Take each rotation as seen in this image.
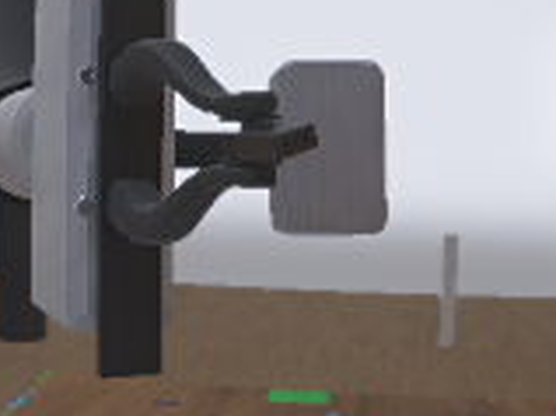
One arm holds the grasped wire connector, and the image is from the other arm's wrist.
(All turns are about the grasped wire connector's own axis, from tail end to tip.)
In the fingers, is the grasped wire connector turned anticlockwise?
Yes
